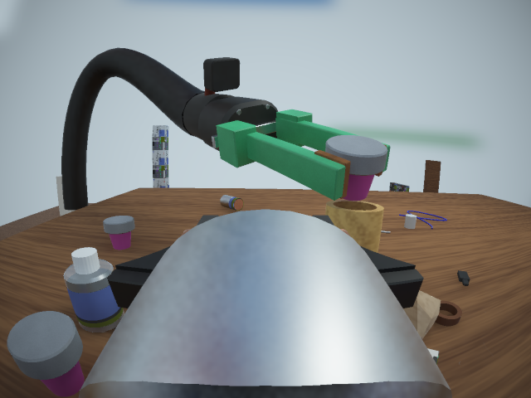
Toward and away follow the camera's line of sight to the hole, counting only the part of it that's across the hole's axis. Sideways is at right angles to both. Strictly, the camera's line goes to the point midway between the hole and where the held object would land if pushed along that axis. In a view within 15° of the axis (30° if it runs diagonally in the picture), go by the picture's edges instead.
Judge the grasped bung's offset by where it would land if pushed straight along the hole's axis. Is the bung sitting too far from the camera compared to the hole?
Yes
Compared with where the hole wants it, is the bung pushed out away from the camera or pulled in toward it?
Pushed out
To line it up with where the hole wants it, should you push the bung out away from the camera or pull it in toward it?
Pull in
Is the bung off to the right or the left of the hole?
It's off to the left.
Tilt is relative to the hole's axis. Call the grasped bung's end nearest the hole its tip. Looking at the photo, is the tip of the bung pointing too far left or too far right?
It's pointing too far left.
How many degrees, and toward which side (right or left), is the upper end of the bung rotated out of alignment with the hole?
4° to the right
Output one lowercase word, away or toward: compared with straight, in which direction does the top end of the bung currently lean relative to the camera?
toward
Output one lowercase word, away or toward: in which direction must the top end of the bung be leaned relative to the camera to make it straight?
away
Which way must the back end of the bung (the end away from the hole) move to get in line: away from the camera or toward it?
Away from the camera
